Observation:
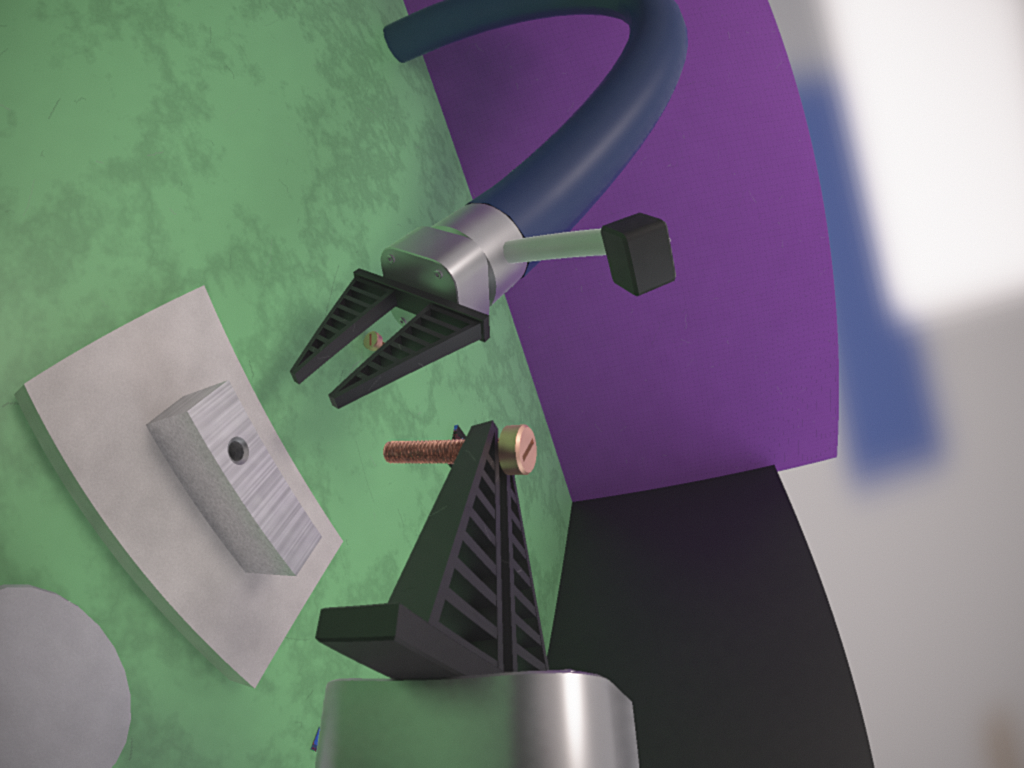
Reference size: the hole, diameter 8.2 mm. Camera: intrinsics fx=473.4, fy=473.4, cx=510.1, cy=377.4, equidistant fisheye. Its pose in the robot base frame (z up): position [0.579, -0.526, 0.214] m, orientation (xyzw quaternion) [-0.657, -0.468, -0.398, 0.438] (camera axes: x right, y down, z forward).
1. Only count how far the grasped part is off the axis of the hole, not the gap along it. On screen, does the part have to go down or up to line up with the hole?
Up

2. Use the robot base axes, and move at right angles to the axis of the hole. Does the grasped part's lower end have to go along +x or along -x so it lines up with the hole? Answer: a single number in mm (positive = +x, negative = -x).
-12.9

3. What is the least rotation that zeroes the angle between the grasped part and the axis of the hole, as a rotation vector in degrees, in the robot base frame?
[-7, -5, 0]

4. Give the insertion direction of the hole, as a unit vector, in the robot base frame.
[0.00, 0.00, -1.00]

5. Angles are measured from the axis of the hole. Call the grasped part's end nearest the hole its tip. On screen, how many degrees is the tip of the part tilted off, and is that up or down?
7°, up

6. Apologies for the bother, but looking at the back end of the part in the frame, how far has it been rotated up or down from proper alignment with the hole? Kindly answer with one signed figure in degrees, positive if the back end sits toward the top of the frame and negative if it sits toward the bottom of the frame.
-7°

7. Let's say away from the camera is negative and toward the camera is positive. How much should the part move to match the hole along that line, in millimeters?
+16.4 mm

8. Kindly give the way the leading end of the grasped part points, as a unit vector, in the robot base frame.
[-0.09, 0.12, -0.99]

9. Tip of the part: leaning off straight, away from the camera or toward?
Away

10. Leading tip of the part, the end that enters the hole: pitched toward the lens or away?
Away

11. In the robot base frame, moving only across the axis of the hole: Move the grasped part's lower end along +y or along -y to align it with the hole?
-y
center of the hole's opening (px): (238, 450)
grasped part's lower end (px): (389, 452)
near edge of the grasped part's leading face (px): (382, 453)
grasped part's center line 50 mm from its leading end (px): (520, 449)
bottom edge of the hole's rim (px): (240, 460)
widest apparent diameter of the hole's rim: 21 px
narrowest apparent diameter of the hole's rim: 15 px
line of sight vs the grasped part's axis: 51 deg
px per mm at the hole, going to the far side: 1.9
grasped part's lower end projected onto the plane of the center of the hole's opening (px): (271, 469)
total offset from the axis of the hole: 19.1 mm
